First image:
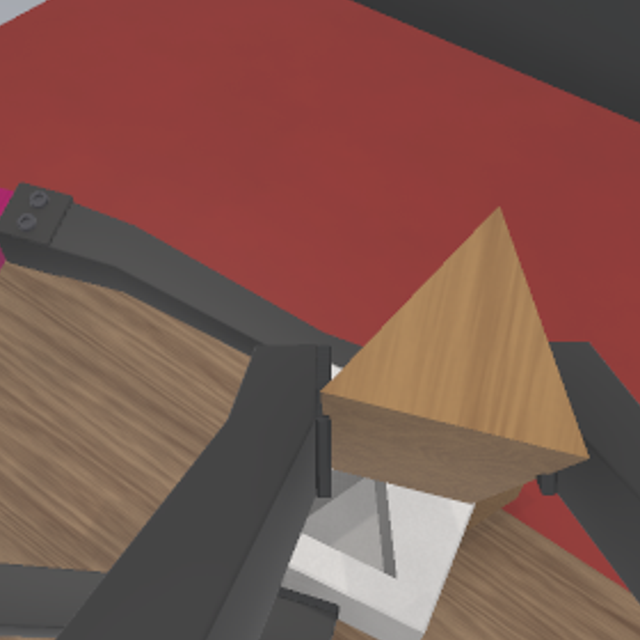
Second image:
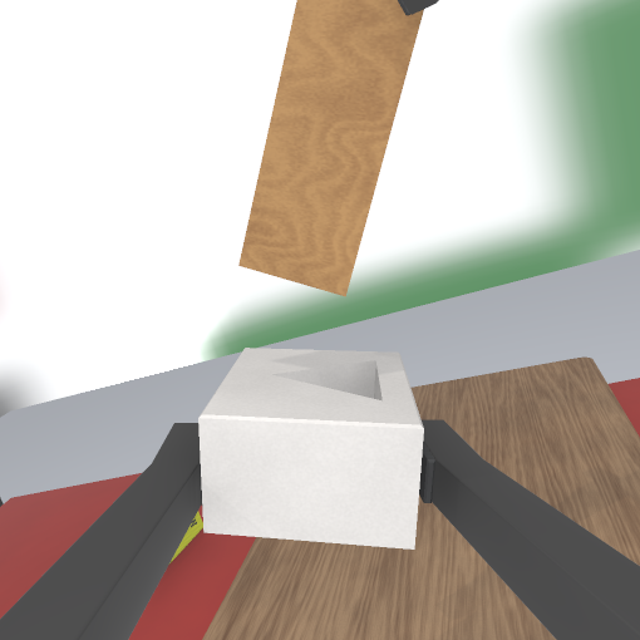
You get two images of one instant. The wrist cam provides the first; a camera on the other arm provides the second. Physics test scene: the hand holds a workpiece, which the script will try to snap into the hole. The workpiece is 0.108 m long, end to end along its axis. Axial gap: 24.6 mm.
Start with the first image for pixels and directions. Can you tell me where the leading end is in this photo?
(409, 444)

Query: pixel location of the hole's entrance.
(347, 508)

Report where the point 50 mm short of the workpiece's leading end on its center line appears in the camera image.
(428, 414)

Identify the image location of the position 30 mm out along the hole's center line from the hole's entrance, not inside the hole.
(354, 467)

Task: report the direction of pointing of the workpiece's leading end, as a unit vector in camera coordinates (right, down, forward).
[-0.01, 0.32, 0.95]

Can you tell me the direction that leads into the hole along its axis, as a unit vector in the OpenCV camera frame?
[-0.05, 0.53, 0.84]

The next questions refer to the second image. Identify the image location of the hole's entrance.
(342, 377)

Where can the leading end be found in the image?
(303, 280)

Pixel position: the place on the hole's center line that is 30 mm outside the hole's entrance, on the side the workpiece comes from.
(345, 264)

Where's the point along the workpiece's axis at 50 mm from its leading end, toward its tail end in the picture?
(352, 85)

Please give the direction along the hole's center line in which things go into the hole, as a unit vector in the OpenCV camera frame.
[0.01, 0.96, 0.29]

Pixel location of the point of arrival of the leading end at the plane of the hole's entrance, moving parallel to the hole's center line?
(302, 366)

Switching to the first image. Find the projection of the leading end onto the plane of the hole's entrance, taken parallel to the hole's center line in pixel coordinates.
(398, 480)

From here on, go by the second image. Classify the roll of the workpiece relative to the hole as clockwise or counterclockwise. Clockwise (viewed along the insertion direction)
counterclockwise

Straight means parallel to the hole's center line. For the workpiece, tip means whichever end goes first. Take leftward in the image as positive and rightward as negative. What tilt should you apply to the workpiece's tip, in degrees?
-13.4°

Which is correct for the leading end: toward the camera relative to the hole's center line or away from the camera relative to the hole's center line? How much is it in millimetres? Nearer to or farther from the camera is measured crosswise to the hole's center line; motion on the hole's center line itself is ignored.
away, 8.6 mm

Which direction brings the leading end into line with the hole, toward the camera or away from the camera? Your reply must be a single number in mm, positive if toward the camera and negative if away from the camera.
8.6

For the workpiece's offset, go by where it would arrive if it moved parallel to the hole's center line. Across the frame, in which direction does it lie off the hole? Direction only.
left

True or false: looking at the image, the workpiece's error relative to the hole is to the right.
False

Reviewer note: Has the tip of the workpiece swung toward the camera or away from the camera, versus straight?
The tip has swung 3.2° toward the camera.

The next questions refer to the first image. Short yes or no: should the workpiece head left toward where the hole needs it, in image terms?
Yes

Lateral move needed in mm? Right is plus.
-10.3 mm

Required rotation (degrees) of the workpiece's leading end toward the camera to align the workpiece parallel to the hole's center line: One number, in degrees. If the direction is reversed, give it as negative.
13.8

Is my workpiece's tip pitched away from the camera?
Yes.
